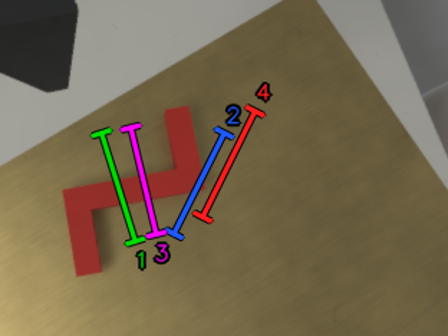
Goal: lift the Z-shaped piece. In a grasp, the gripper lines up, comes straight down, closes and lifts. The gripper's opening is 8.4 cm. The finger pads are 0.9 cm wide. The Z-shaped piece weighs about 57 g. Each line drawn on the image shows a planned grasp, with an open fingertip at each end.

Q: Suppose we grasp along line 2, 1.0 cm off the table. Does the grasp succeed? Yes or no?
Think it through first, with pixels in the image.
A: Open fingertips: (173, 233) and (224, 133)
Way in: clear.
The fingers overlap it by 0.9 cm from their tips.
They meet a corner or a slope.
That's too steep for friction to hold.
Answer: No
